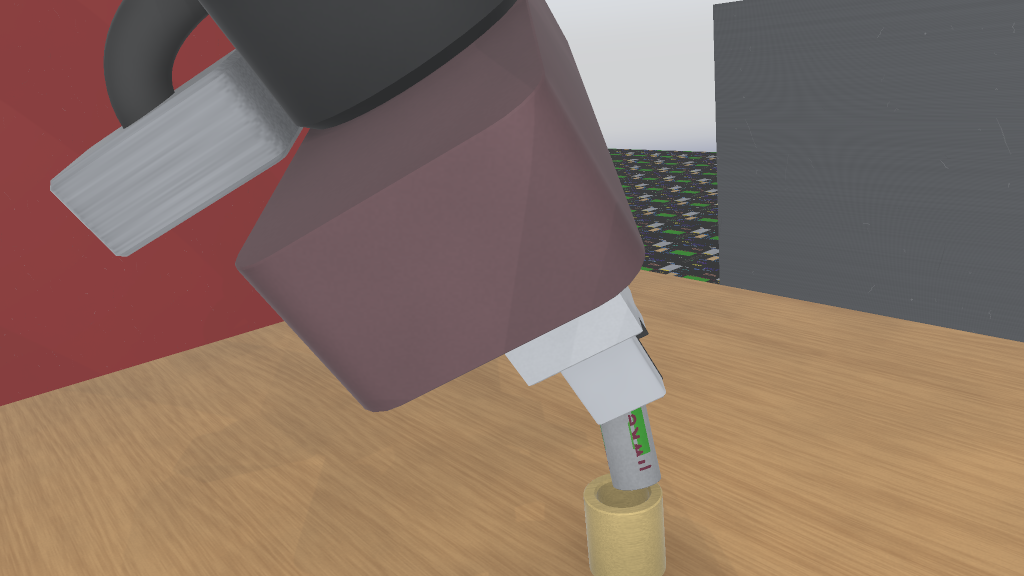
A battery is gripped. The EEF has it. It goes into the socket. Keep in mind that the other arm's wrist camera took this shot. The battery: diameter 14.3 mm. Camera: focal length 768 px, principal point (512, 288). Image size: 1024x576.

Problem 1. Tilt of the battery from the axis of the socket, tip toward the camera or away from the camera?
Toward

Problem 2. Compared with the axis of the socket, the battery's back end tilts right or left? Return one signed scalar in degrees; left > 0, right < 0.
+8.3

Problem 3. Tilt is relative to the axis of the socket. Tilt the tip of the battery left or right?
Left
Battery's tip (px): (637, 482)
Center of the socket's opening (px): (622, 491)
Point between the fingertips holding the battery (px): (623, 370)
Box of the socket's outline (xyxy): [596, 478, 648, 506]
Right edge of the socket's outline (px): (648, 491)
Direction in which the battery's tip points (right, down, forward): [0.21, 0.98, 0.04]
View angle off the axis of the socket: 57.9°
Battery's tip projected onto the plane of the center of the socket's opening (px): (637, 490)
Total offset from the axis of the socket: 0.004 m
